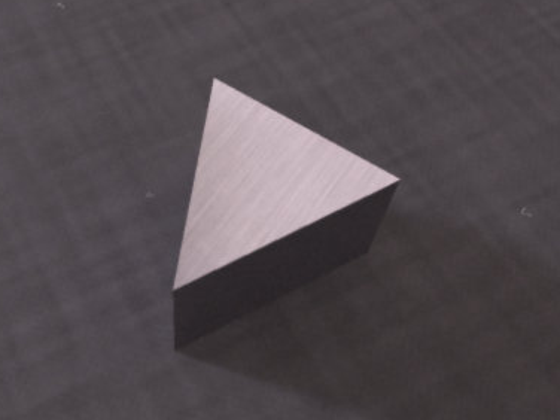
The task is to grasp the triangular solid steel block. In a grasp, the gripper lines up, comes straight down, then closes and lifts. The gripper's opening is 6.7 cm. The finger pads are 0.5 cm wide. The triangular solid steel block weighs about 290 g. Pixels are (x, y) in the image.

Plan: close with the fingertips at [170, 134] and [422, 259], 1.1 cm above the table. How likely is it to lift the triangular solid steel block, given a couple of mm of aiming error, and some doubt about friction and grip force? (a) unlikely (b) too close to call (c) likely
c
